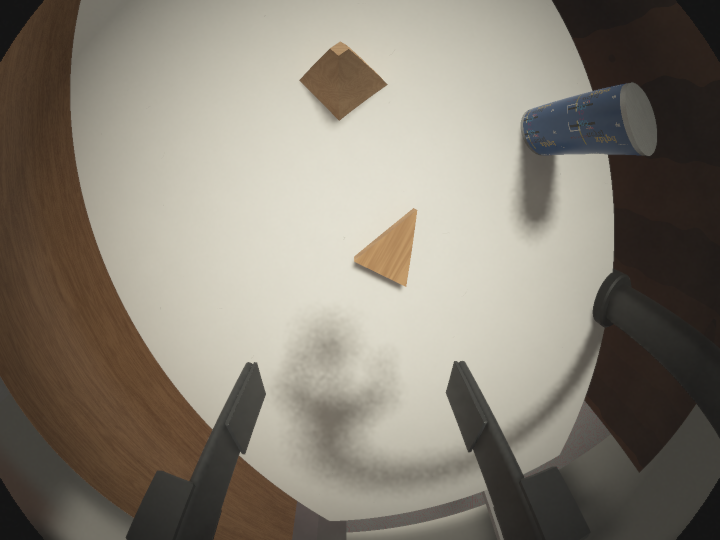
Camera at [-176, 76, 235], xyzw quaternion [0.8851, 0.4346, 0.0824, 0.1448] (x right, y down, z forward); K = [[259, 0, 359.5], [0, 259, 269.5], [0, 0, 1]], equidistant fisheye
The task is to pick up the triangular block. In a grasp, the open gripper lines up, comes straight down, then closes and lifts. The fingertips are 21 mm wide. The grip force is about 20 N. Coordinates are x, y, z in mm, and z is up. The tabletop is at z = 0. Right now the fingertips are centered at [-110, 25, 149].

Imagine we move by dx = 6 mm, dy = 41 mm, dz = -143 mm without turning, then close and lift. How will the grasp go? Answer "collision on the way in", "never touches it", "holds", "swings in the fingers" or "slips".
holds
